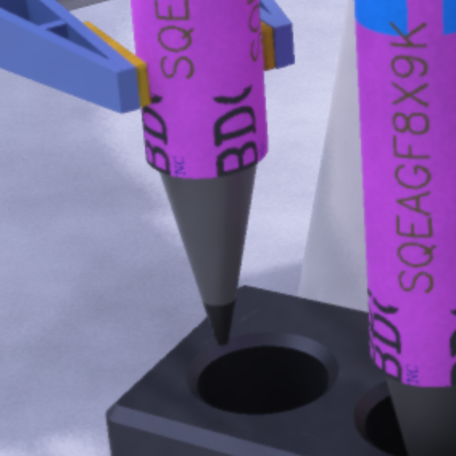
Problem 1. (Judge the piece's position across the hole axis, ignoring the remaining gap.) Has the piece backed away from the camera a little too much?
No

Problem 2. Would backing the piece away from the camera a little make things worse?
No

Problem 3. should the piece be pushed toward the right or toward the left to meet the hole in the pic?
toward the right

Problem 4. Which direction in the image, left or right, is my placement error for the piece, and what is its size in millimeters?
Left, 5.5 mm

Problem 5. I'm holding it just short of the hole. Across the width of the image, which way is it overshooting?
To the left.
